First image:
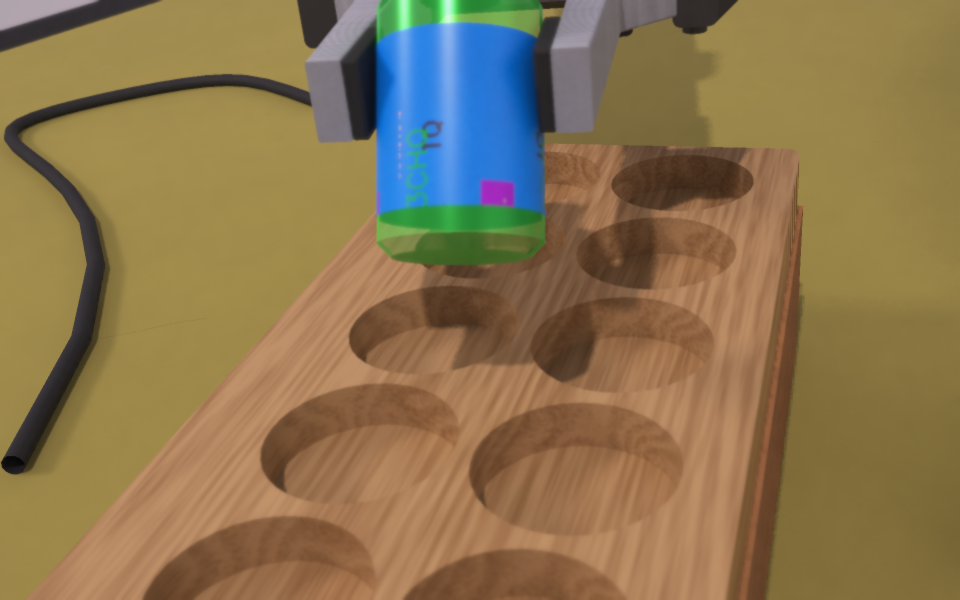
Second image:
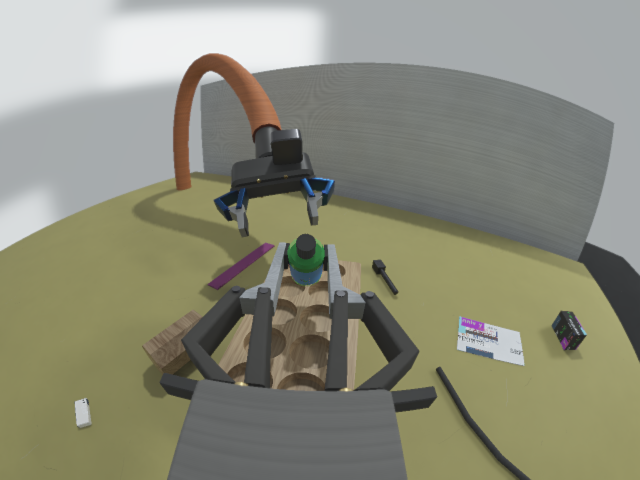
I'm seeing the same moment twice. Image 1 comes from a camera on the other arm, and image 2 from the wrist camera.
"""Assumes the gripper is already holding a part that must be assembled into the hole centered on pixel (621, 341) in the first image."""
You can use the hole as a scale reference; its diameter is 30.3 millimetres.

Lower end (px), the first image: (461, 257)
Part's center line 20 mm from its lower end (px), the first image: (460, 121)
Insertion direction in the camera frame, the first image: [0.10, 0.87, 0.49]
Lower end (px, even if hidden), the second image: (306, 272)
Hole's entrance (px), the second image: (278, 310)
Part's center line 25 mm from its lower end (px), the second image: (306, 259)
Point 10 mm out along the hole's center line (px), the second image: (277, 301)
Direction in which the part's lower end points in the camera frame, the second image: [-0.04, 0.48, 0.88]
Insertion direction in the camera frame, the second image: [-0.04, 0.89, 0.46]
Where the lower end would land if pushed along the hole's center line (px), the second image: (306, 297)
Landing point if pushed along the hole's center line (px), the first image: (478, 403)
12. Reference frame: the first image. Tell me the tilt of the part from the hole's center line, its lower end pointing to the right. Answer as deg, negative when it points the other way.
-4
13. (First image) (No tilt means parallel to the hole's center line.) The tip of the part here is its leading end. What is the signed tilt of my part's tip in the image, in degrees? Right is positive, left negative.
-4°
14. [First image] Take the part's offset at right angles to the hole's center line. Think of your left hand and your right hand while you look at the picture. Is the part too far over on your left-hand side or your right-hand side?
It's too far over on the left-hand side.
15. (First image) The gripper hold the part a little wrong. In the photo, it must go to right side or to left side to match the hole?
Right side
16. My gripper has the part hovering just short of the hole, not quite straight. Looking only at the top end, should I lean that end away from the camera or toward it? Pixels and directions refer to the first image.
Toward the camera.
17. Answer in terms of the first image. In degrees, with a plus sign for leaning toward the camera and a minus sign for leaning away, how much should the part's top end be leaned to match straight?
+34°
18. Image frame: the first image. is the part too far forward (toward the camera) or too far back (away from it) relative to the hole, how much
too far forward, 15 mm
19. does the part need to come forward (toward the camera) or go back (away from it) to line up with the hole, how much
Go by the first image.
back, 15 mm
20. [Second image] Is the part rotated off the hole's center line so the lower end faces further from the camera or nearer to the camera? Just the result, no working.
Further
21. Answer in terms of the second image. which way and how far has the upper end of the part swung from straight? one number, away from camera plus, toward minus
-34°
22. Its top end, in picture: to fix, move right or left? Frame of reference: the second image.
right
